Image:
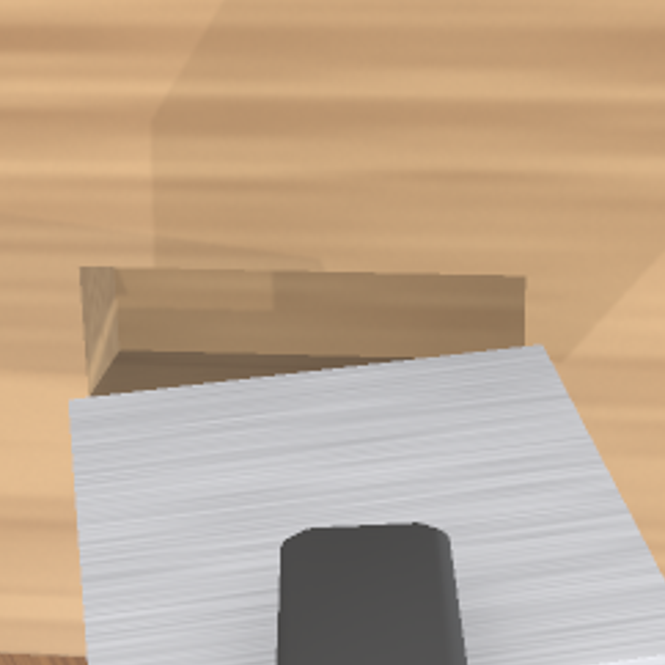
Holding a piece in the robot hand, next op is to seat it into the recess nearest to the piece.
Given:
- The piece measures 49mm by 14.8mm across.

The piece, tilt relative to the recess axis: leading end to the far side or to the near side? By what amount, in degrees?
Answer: near side, 4°
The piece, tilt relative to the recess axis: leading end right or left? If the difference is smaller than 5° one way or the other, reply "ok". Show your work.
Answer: Leading end at [311, 429]
10 mm back along its center line: [327, 483]
If it were straight, that would be at [298, 469]
The difference has a component of 32.1 px right
At about 10.05 px/mm, that's 32.1 / 10.05 = 3.2 mm
Its rear end leans asin(3.2 / 10) = 19° that way, so its leading end points left
Final answer: left
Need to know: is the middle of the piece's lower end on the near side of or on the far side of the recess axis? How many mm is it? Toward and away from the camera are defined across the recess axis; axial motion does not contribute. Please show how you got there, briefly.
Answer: Leading end at [311, 429], recess at [301, 338]
Gap along the axis ≈ 17.0 mm
Pushed straight in, it lands at [331, 369]
Its miss has a component of 18.8 px to the far side
Scale that way ≈ 8.18 px/mm
Offset = 18.8 / 8.18 = 2.3 mm
Final answer: far side, 2.3 mm
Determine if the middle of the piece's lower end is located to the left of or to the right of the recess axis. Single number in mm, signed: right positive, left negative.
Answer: 4.5
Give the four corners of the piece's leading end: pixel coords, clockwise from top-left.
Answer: [73, 400], [536, 346], [533, 455], [88, 511]
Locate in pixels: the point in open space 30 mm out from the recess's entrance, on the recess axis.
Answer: [257, 446]
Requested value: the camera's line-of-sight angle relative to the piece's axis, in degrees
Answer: 34°
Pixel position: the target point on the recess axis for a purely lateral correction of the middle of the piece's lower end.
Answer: [278, 395]
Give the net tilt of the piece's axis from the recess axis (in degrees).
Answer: 19°
